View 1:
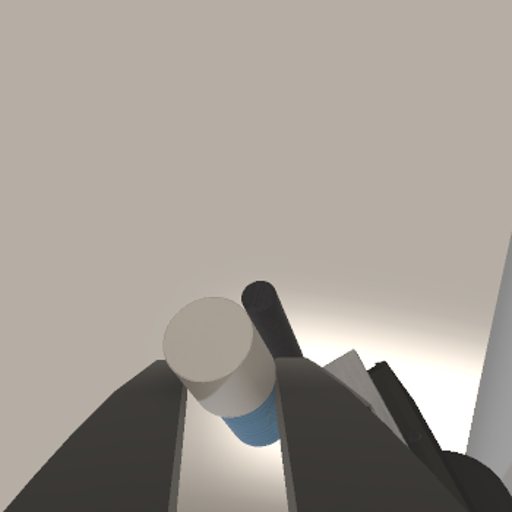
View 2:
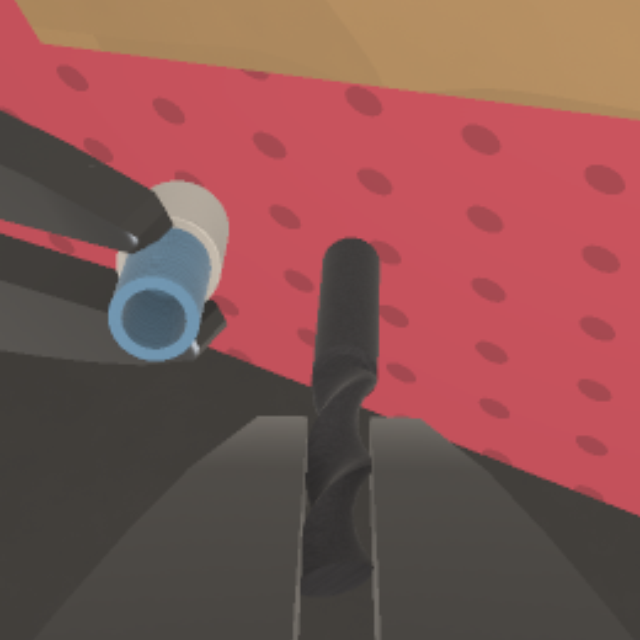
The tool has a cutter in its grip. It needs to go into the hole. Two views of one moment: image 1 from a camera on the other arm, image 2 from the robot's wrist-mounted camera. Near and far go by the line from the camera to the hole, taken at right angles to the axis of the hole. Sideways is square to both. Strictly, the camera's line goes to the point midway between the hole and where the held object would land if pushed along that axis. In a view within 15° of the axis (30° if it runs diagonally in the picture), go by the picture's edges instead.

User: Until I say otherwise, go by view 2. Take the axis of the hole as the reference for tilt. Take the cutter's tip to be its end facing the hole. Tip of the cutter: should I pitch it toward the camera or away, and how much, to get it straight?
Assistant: Away, 2°

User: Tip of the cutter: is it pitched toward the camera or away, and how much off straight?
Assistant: Toward, 2°

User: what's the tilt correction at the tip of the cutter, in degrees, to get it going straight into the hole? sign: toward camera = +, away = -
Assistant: -2°

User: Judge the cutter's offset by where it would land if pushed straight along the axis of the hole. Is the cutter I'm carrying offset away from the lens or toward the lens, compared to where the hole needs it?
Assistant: It's offset toward the lens.

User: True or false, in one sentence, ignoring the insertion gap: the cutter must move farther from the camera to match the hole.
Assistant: True, it must move farther from the camera.

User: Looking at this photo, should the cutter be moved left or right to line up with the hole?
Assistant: It should be moved left.
